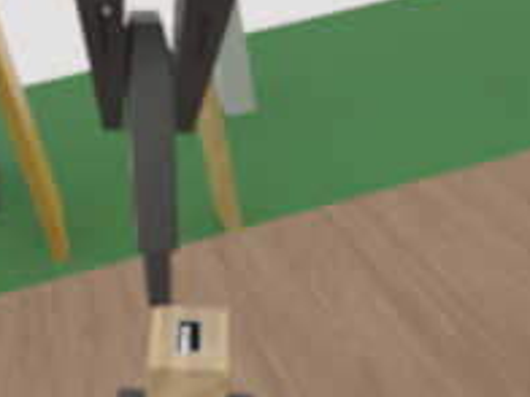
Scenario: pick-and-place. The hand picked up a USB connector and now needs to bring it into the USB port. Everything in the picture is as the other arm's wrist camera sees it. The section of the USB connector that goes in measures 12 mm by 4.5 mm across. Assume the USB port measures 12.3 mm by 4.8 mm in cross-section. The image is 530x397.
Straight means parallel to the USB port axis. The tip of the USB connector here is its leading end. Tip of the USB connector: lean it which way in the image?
Left

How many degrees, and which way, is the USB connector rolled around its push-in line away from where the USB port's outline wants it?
9° counterclockwise.

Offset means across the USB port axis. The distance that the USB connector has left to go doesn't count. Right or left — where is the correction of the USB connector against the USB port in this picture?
Right
